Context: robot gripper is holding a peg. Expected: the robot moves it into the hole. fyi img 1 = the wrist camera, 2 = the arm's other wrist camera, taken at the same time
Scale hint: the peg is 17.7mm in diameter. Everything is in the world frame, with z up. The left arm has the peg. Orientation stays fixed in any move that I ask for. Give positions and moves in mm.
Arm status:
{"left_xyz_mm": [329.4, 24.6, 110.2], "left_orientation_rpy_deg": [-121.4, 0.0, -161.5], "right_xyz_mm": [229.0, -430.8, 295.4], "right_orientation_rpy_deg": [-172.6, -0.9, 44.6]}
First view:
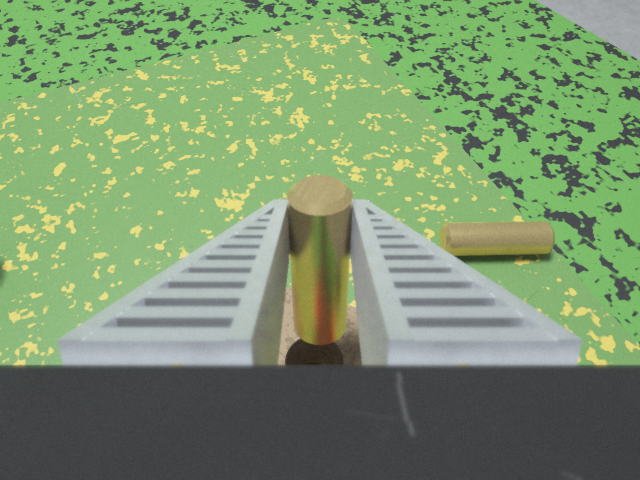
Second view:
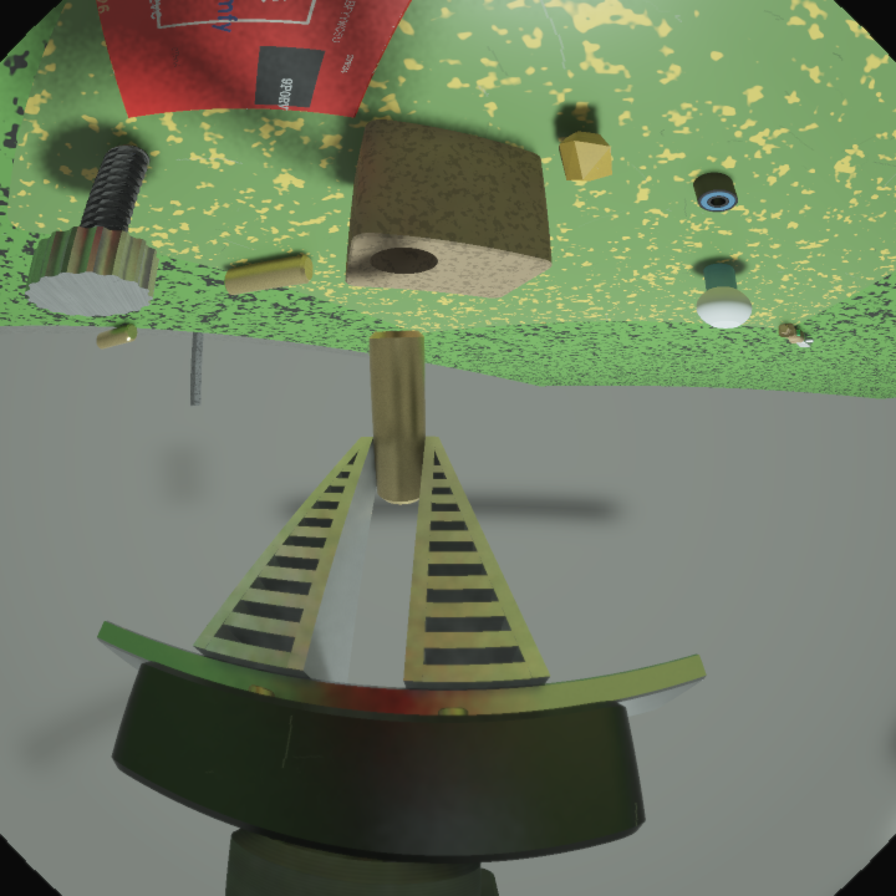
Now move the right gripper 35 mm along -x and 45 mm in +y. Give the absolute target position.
[194.0, -385.8, 295.4]
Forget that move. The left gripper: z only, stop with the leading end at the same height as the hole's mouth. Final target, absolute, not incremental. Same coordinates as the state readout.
[329.4, 24.6, 87.5]
